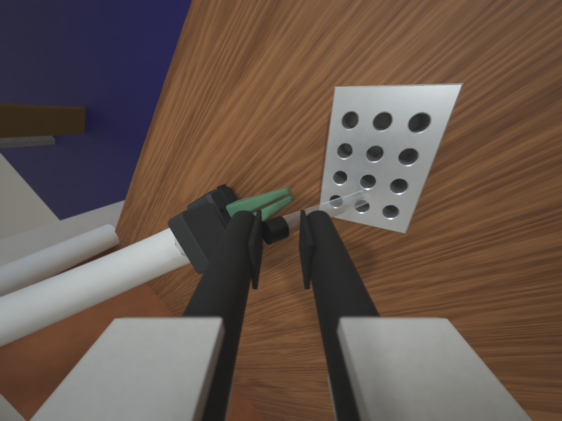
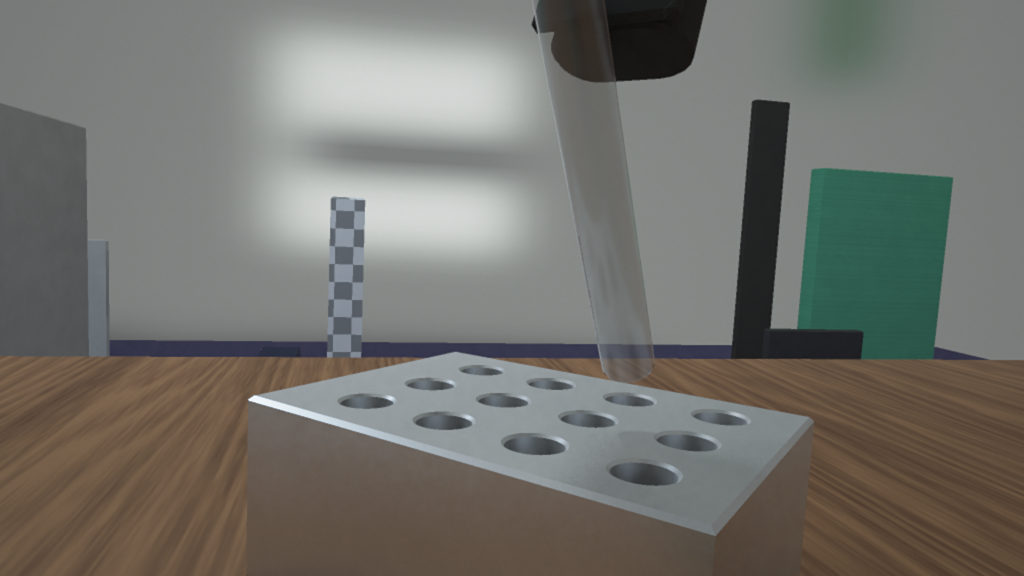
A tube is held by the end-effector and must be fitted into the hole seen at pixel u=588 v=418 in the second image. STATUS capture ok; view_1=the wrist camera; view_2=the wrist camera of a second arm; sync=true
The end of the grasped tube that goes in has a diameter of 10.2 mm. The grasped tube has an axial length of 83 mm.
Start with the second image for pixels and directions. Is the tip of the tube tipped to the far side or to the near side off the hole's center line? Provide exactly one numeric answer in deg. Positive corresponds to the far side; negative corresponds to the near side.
+28
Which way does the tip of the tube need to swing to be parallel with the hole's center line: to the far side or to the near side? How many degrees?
28° to the near side
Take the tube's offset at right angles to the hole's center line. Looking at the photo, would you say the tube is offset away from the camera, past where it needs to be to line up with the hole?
No
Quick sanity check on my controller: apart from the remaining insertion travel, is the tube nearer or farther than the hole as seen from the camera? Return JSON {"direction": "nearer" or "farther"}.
{"direction": "nearer"}
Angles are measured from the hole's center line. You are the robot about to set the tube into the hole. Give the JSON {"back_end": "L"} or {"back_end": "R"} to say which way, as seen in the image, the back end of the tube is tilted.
{"back_end": "L"}
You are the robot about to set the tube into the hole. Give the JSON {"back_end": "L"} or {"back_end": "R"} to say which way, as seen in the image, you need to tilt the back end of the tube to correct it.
{"back_end": "R"}
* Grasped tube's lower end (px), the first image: x=364, y=197
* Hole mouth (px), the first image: x=367, y=181
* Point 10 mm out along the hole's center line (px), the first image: x=367, y=185
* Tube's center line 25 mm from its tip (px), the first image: x=341, y=205
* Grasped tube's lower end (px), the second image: x=628, y=367
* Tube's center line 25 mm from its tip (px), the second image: x=610, y=256
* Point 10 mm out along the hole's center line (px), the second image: x=591, y=369
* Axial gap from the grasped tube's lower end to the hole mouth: 11.8 mm
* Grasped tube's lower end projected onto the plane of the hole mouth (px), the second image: x=624, y=426
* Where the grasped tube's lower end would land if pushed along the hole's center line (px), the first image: x=365, y=191
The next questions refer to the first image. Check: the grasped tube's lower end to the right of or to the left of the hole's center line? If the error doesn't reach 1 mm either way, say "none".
none
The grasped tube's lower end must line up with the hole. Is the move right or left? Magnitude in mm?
0.5 mm right
